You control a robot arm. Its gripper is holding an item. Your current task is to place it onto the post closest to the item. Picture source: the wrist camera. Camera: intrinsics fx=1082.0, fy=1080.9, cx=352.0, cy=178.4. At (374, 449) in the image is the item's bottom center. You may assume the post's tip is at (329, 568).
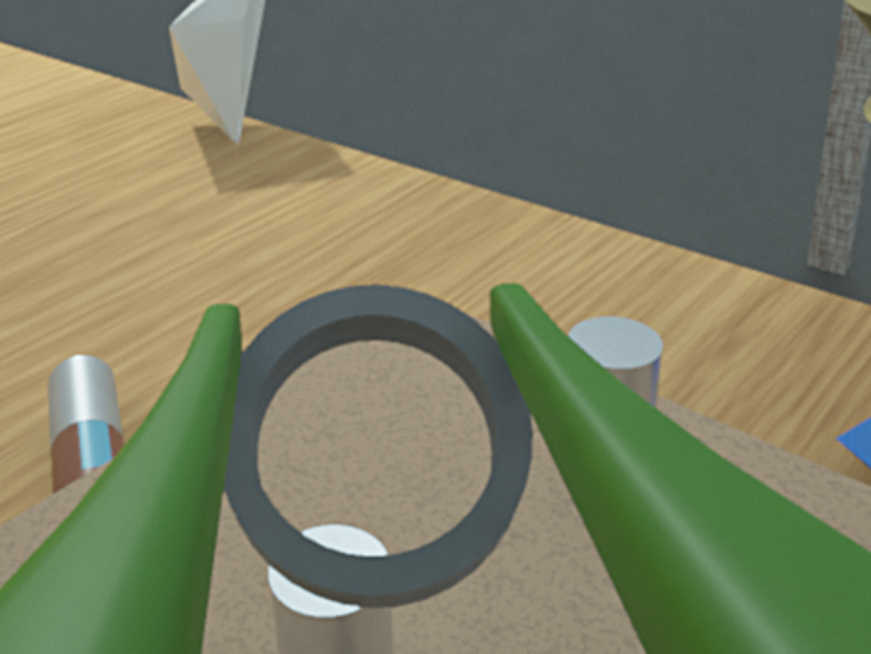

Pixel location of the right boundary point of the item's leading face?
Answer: (523, 438)
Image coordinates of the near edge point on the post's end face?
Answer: (331, 615)
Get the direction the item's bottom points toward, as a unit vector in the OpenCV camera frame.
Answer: [0.03, 0.52, 0.86]
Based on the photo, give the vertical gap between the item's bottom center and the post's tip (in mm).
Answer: 16 mm
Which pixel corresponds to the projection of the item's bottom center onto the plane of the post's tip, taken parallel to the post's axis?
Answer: (380, 563)
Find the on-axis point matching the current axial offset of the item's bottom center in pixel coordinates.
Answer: (320, 454)
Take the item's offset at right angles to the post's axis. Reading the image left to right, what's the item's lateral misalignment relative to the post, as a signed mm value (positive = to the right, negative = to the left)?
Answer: +6 mm
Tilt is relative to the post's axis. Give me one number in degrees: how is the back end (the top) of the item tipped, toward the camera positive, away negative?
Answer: +34.0°
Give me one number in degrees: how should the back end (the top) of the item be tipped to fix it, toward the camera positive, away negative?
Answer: -34.0°
